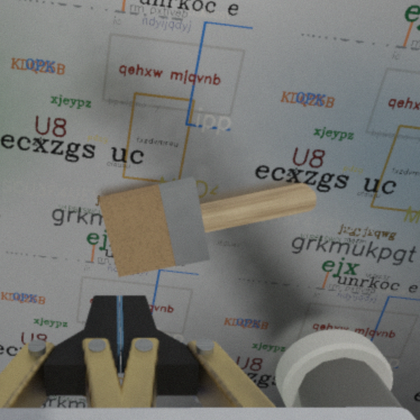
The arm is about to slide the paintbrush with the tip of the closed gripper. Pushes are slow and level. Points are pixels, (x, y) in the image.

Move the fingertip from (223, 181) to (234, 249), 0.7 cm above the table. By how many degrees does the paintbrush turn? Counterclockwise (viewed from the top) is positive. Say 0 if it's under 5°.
-36
